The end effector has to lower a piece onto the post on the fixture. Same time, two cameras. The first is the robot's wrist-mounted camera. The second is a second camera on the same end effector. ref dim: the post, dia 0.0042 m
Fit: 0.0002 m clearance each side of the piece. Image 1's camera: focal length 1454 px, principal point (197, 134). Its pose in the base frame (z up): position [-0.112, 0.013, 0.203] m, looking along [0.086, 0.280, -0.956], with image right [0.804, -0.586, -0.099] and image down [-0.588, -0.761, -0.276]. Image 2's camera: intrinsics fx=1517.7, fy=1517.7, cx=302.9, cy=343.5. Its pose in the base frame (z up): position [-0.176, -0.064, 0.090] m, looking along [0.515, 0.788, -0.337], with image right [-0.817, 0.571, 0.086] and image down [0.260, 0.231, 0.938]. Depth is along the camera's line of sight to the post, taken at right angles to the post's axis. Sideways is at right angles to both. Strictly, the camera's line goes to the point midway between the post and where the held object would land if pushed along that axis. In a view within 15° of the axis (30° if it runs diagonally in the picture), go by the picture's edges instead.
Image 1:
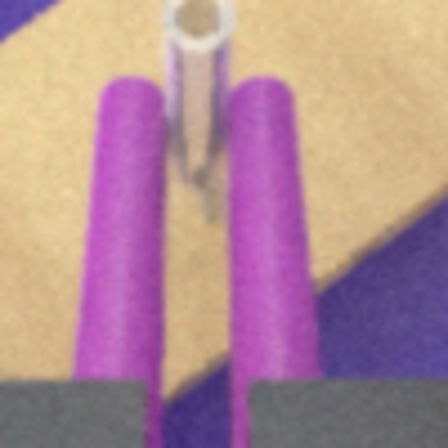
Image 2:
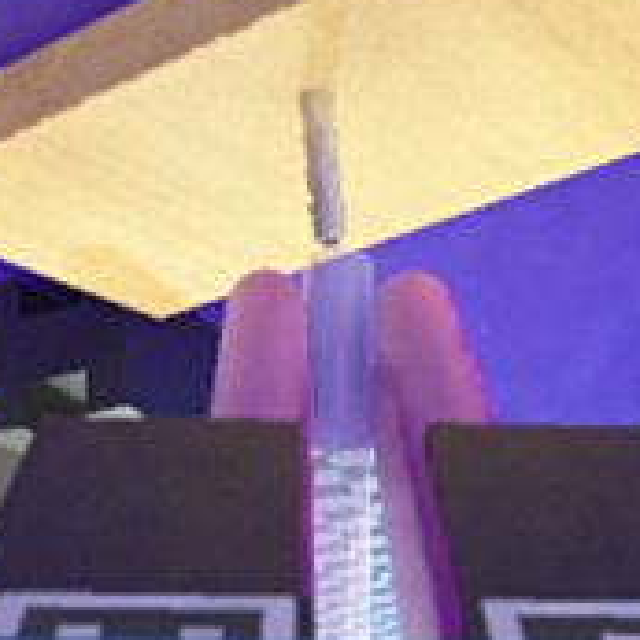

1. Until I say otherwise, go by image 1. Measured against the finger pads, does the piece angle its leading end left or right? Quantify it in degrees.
0°
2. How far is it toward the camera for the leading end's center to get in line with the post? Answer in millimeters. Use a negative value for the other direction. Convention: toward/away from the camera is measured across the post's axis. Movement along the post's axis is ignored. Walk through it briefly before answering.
Image 1: leading end at (196, 167), post at (203, 178)
Image 2: leading end at (338, 259), post at (330, 242)
Let g be the gap along the axis, d the offset away from image 1's camera, and s the offset to the right in image 1
s ≈ -0.4 mm
In image 1 it looks 1.6 mm out along the axis: 0.26 g + 0.96 d = 1.6
In image 2 it looks 1.9 mm out along the axis: 0.92 g + 0.38 d + 0.11 s = 1.9
Solving: g = 1.6 mm, d = 1.2 mm
So: 1.2
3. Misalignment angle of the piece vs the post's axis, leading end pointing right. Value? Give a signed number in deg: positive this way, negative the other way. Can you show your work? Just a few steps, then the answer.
Leading end at (196, 167)
30 mm back along its center line: (197, 84)
If it were straight, that would be at (168, 94)
The difference has a component of 31.0 px right
At about 9.5 px/mm, that's 31.0 / 9.5 = 3.3 mm
Its back end leans asin(3.3 / 30) = 6° that way, so its leading end points left
So: -6
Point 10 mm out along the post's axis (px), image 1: (195, 157)
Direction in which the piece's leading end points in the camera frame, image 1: [0.00, 0.31, 0.95]
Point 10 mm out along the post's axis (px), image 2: (339, 331)
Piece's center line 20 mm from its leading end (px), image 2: (336, 444)
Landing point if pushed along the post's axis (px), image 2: (337, 245)
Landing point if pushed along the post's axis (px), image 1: (197, 170)
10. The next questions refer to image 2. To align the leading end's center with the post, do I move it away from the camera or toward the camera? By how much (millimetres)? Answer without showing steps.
1.1 mm toward
